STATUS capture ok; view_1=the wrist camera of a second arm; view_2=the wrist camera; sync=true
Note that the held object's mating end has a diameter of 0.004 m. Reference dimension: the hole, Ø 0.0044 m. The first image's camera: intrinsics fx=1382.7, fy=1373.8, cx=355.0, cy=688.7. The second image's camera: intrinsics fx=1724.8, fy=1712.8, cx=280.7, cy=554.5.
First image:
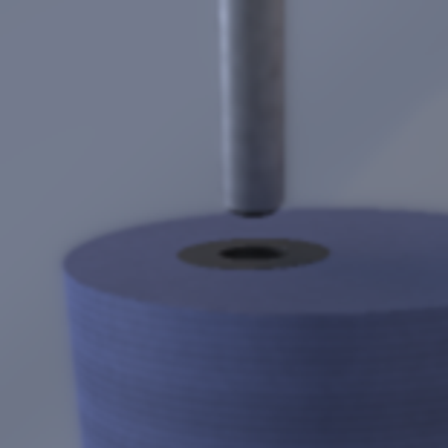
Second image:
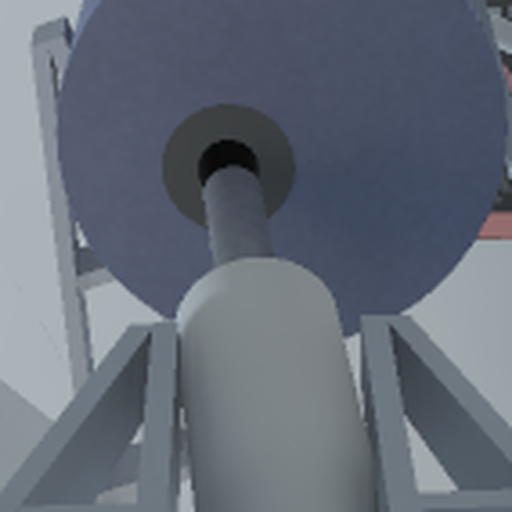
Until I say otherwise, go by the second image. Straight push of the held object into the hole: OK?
Not yet. Swing the held object's rear end 4.7° to the left and 7.6° nearer to the camera, pivoting on its tip. Then push it straight in.

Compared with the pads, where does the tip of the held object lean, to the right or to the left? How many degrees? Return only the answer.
Left, 4.6°

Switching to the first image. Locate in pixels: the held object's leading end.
(252, 210)

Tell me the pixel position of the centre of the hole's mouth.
(253, 253)

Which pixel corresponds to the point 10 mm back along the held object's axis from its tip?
(250, 32)

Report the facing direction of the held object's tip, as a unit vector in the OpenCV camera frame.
[-0.03, 0.79, 0.61]

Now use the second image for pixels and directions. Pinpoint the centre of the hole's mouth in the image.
(228, 169)

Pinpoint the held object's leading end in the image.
(231, 188)

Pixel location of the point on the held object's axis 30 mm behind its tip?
(277, 443)

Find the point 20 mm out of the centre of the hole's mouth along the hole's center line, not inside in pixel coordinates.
(228, 283)

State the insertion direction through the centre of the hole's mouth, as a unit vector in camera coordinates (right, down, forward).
[-0.03, -0.54, 0.84]

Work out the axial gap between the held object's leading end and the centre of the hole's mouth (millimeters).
2.7 mm

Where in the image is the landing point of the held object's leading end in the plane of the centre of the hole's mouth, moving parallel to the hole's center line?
(231, 175)

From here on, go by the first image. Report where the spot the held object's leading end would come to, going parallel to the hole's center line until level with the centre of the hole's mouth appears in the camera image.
(254, 255)

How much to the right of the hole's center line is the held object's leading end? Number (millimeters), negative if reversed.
0.0
